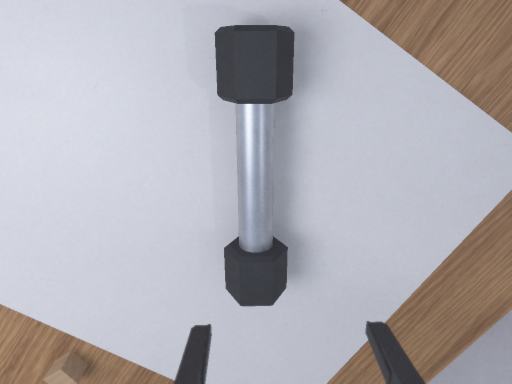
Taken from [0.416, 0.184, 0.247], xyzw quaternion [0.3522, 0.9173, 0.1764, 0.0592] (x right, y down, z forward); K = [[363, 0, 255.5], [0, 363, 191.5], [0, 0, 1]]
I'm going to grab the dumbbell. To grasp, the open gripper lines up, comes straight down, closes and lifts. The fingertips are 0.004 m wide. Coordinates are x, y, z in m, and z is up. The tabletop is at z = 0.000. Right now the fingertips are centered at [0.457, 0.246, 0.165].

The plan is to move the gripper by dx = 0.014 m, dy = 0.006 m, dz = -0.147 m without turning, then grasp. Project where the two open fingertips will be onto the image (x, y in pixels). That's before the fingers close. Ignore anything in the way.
[224, 189] and [289, 188]

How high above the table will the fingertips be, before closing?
0.018 m

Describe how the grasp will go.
It's held firmly, and lifts cleanly.
